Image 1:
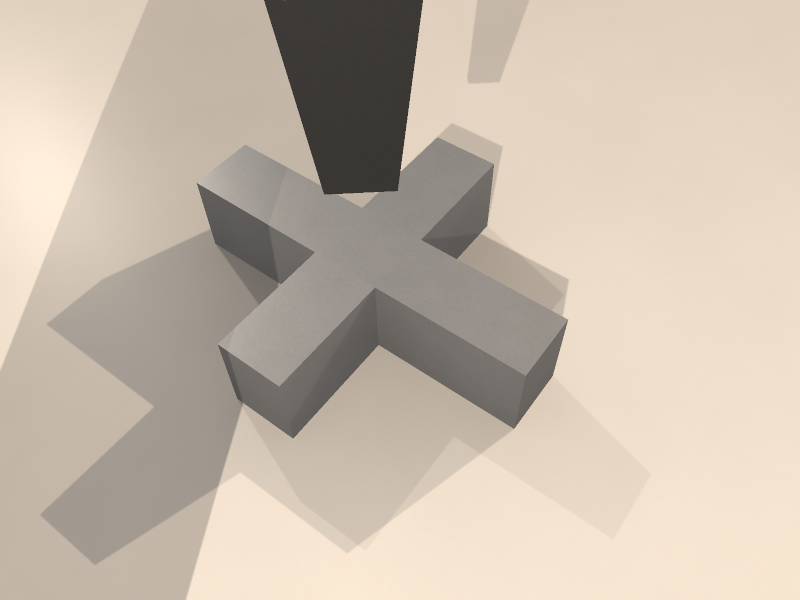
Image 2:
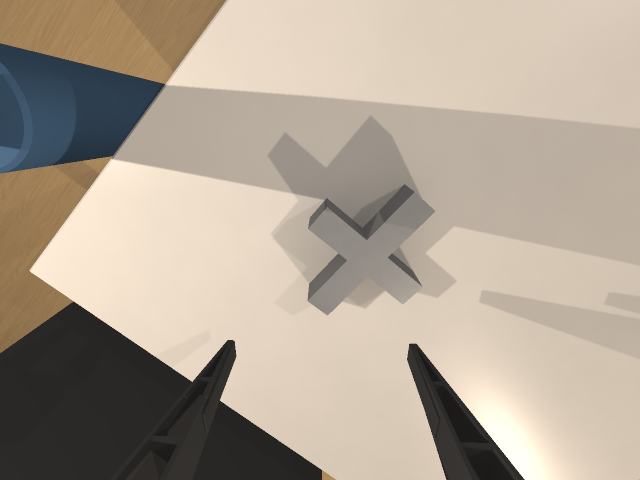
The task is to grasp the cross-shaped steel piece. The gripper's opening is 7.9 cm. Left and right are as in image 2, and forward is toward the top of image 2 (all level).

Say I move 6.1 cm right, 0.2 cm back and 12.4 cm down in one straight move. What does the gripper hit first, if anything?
The cross-shaped steel piece

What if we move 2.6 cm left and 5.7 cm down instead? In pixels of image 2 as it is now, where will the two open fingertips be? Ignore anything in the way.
(220, 285) and (343, 287)

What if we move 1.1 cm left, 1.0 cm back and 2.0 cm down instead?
(226, 337) and (375, 340)
